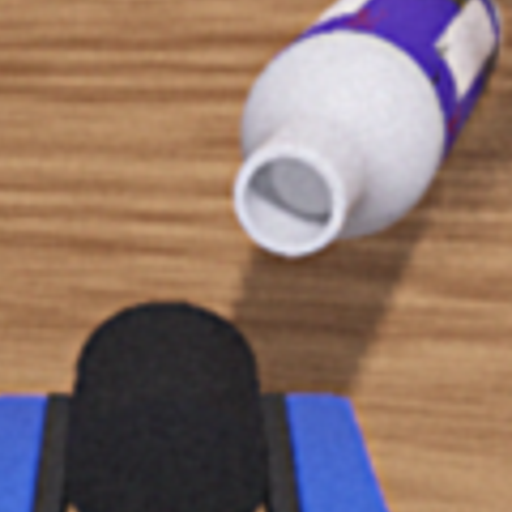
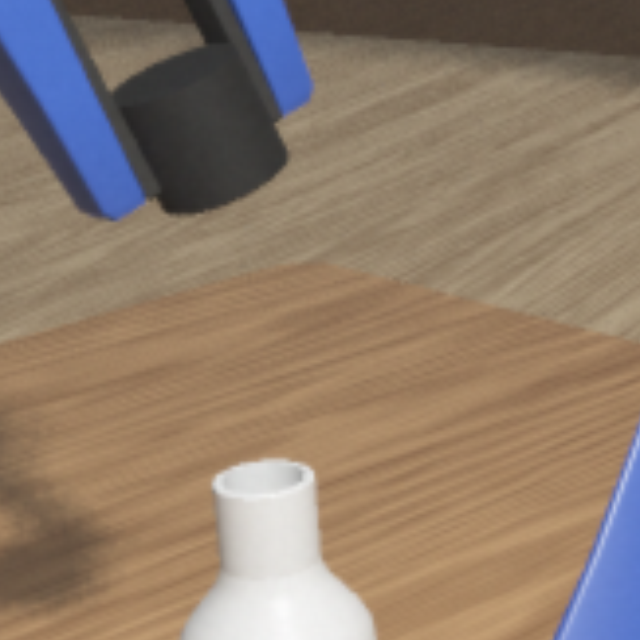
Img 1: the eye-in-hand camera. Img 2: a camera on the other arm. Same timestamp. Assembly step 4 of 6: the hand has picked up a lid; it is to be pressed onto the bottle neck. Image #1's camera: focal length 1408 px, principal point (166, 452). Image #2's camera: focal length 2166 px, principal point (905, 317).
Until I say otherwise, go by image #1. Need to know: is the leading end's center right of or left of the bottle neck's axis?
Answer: Left

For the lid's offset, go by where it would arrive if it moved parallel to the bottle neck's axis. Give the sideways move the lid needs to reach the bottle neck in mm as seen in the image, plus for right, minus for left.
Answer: +1 mm

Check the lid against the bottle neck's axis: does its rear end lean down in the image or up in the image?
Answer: Down

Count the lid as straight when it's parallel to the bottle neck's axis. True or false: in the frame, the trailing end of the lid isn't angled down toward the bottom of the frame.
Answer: False

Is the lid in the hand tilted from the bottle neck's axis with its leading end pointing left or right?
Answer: Left

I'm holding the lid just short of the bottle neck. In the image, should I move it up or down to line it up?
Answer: up

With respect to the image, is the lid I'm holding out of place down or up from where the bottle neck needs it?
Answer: down

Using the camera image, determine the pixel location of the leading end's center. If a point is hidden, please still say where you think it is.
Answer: (166, 377)

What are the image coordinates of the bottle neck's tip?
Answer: (288, 201)

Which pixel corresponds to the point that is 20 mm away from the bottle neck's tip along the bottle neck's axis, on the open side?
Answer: (233, 269)

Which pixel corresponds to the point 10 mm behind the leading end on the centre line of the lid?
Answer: (166, 445)

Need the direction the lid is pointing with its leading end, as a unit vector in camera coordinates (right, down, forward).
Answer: [0.00, -0.61, 0.80]

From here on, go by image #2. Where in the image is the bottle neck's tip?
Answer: (263, 478)

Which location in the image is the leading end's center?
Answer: (227, 183)

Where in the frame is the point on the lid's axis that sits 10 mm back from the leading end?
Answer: (189, 109)

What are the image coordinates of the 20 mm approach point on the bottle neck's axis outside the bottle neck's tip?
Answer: (250, 325)

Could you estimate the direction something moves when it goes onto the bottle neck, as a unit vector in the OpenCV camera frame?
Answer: [-0.01, 0.95, 0.31]

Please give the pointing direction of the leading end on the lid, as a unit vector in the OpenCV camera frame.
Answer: [0.30, 0.84, 0.45]

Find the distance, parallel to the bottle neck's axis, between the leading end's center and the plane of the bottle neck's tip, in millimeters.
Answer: 37 mm

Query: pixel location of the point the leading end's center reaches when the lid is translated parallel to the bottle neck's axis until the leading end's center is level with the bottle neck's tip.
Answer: (252, 469)

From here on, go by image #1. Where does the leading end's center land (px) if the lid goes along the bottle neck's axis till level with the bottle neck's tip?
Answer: (280, 231)

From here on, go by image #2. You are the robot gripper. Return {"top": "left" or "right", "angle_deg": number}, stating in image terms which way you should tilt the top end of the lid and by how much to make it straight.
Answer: {"top": "right", "angle_deg": 20}

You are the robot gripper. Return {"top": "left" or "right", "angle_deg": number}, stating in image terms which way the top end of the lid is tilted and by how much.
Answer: {"top": "left", "angle_deg": 20}
